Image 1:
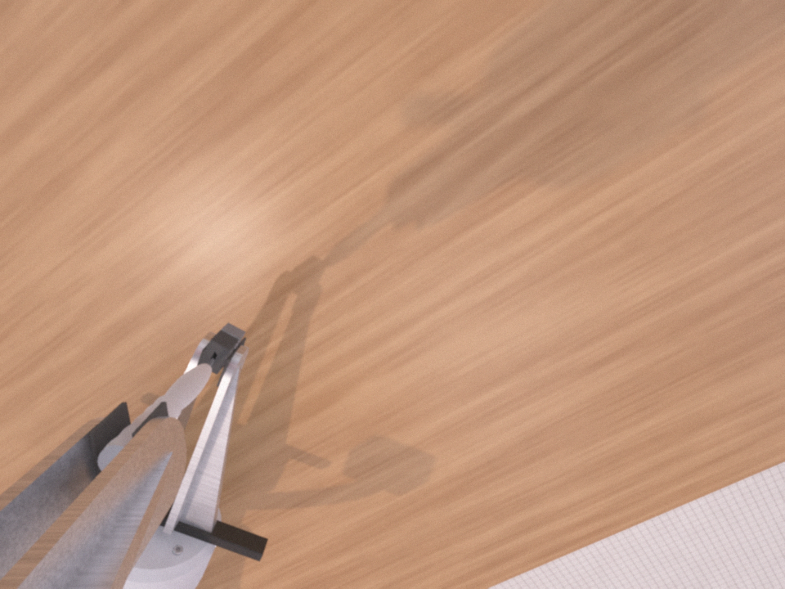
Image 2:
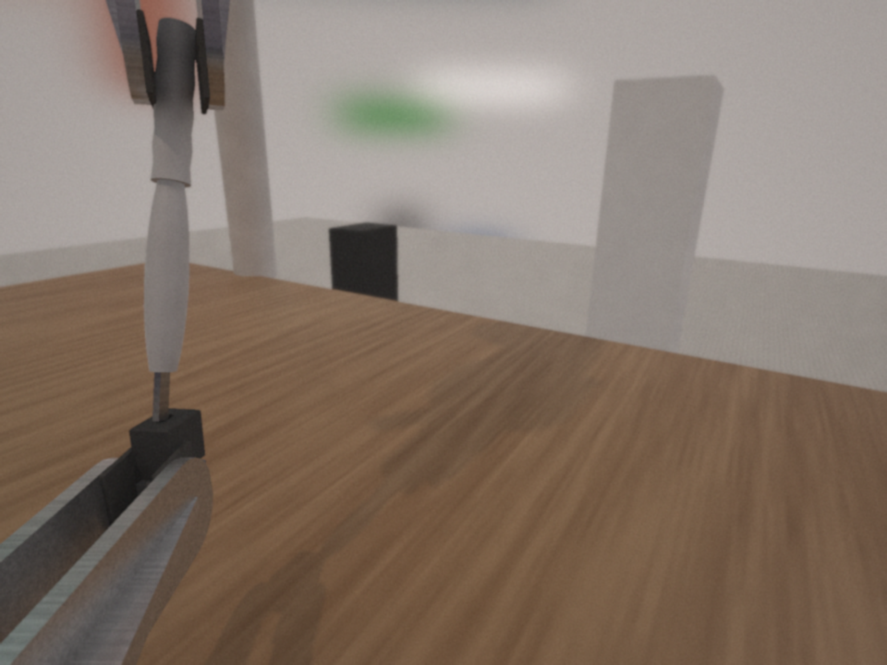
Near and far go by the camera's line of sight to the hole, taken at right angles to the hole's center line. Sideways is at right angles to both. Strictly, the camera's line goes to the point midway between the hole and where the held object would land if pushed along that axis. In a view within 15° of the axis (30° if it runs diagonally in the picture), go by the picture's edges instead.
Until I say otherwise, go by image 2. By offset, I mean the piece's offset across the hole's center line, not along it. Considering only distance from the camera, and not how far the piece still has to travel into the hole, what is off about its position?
It is too close to the camera

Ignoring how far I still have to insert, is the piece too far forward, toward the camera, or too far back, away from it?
It's too far forward.

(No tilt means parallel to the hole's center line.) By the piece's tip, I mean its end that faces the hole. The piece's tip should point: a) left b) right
b

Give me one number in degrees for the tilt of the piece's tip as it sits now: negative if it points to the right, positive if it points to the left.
+8°

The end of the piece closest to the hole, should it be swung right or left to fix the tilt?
It should be swung right.

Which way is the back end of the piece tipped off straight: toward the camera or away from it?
The back end is tipped away from the camera.

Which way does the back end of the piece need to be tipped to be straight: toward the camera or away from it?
The back end needs to be tipped toward the camera.

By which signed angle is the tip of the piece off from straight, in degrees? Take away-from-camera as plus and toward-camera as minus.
-9°

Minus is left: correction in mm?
1 mm

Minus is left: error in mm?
-1 mm
